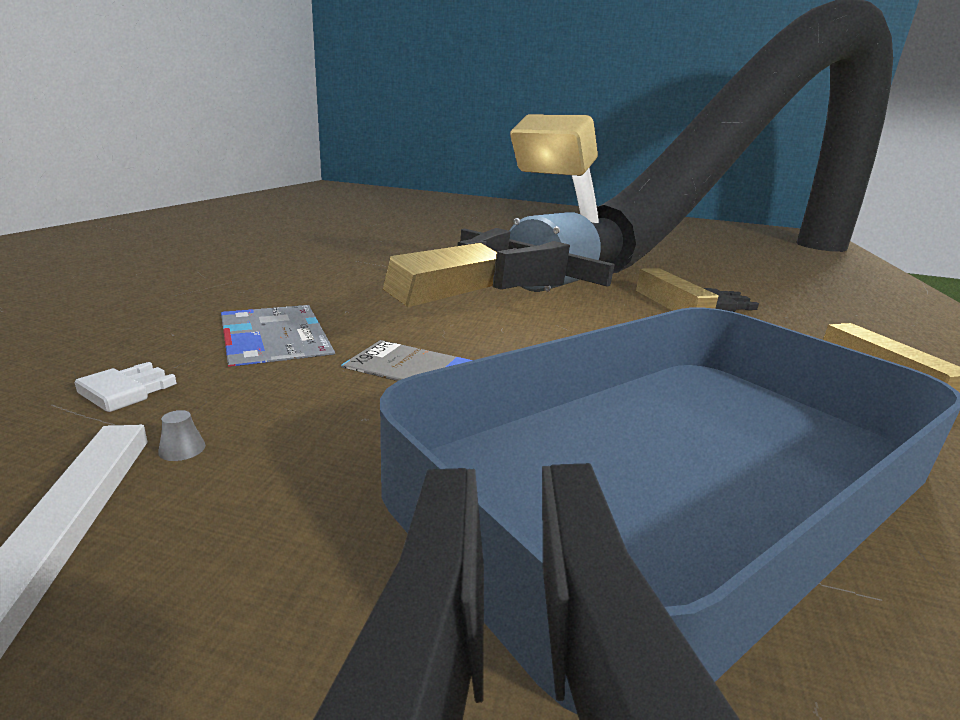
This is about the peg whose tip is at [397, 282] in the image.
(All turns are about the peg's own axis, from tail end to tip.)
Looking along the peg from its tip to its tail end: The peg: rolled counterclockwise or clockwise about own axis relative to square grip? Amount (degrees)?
clockwise, 14.6°
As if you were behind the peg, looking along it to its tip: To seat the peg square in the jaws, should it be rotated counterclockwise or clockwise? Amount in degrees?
clockwise, 14.6°
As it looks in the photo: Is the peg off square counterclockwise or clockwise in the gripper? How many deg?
clockwise, 14.6°
